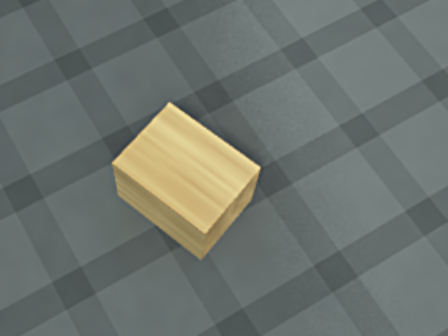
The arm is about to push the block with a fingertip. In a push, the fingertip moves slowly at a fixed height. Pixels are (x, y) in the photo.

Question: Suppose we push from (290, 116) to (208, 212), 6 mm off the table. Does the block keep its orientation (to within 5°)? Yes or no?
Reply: No
